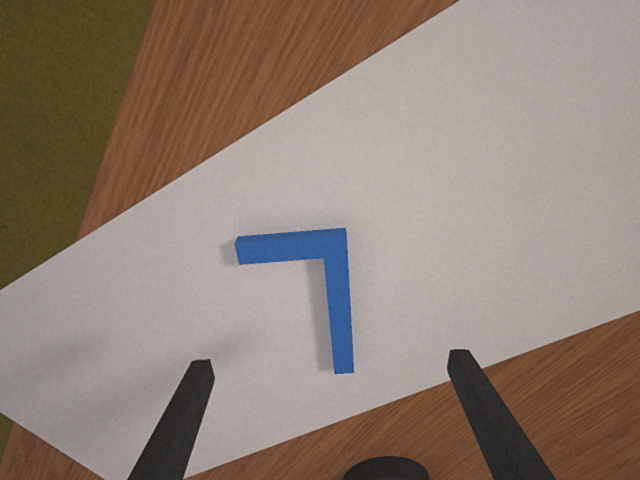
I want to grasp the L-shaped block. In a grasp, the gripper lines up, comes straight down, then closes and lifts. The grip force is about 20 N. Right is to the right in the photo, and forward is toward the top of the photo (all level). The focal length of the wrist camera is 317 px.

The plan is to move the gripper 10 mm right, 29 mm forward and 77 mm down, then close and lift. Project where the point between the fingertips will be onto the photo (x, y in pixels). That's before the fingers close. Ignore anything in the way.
[341, 227]

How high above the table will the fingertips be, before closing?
7 mm

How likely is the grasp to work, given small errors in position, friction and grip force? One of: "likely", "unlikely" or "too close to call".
unlikely
